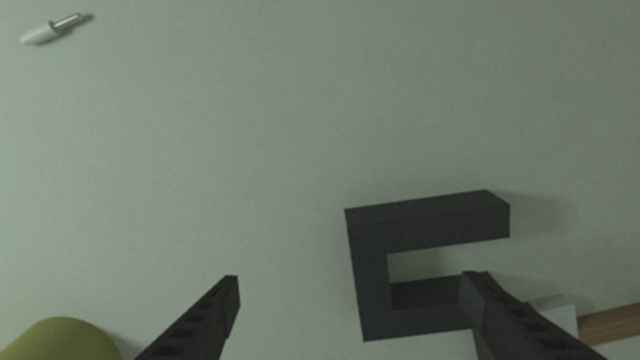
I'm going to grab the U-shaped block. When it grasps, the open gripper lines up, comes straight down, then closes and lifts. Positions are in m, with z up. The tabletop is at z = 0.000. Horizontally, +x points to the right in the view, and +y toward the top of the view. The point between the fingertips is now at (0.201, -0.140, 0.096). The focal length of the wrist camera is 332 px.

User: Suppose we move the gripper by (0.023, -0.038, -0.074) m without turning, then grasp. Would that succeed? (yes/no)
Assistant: yes
